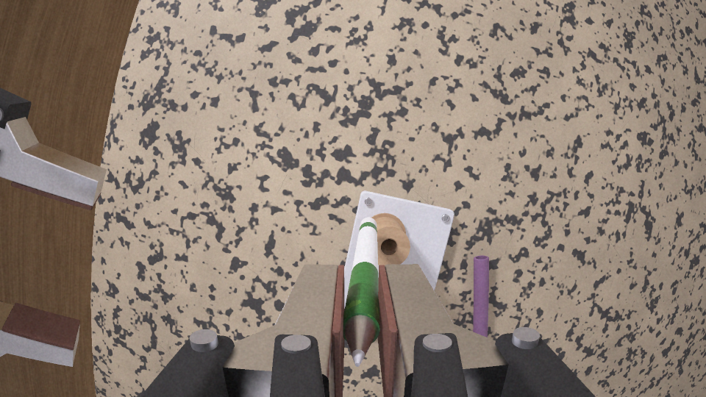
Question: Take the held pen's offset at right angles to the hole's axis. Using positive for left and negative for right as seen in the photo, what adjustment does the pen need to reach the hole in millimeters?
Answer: -11 mm

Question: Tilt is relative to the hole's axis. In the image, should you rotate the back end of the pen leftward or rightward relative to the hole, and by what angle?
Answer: Rightward, 3°

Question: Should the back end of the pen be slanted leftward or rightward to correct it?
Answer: It should be slanted rightward.

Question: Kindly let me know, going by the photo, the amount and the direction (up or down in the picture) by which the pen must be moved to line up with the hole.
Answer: Down, 13 mm
